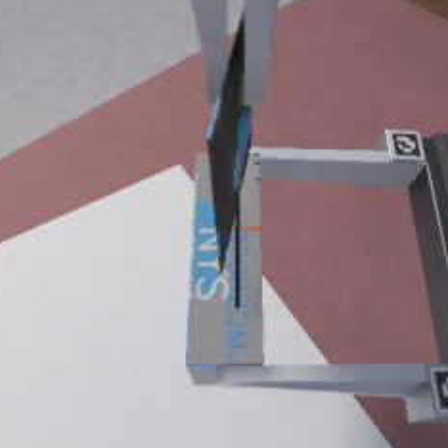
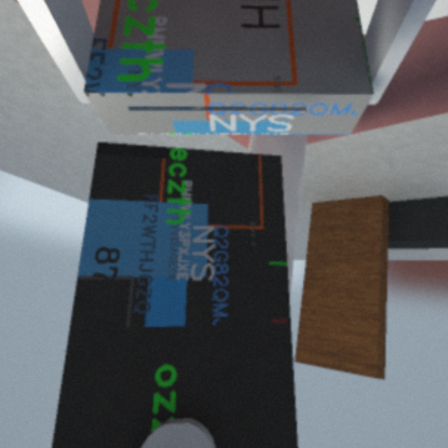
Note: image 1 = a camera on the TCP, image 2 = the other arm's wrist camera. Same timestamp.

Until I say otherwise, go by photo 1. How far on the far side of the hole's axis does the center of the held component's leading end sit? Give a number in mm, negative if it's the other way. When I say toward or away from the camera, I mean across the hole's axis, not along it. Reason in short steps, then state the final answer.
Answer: Photo 1: tip at (236, 205), hole at (238, 237)
Photo 2: tip at (194, 149), hole at (219, 108)
Let g be the gap along the axis, d the offset away from photo 1's camera, and s the offset to the right in photo 1
s ≈ -1.0 mm
In photo 1 it looks 11.8 mm out along the axis: 0.38 g + 0.92 d + 0.01 s = 11.8
In photo 2 it looks 12.1 mm out along the axis: 0.86 g + 0.01 d - 0.51 s = 12.1
Solving: g = 13.4 mm, d = 7.3 mm
Final answer: 7.3

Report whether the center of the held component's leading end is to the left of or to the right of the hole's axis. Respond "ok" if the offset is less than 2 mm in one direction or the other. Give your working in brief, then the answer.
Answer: Tip at (236, 205), hole at (238, 237)
Gap along the axis ≈ 13.5 mm
Pushed straight in, it lands at (236, 220)
Its miss has a component of 2.5 px to the left
Scale that way ≈ 2.56 px/mm
Offset = 2.5 / 2.56 = 1.0 mm
Final answer: ok

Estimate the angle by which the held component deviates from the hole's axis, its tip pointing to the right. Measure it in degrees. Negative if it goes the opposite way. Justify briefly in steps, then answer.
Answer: Tip at (236, 205)
50 mm back along its center line: (235, 129)
If it were straight, that would be at (238, 129)
The difference has a component of 2.4 px to the left
At about 3.45 px/mm, that's 2.4 / 3.45 = 0.7 mm
Its tail end leans asin(0.7 / 50) = 1° that way, so its tip points to the right
Final answer: 1

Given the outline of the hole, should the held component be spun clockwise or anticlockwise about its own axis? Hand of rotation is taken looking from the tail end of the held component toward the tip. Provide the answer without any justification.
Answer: anticlockwise

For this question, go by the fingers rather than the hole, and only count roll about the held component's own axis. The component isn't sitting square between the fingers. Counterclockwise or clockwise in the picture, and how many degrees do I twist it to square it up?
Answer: Counterclockwise, 12°

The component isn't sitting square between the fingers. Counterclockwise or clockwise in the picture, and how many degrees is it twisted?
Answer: Clockwise, 12°
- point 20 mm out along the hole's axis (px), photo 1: (238, 215)
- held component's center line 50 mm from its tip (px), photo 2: (187, 334)
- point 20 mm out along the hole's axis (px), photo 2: (218, 168)
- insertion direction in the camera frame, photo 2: [-0.03, -0.90, 0.43]
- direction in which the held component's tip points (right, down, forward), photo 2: [-0.03, -0.91, 0.42]
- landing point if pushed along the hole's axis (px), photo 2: (196, 110)
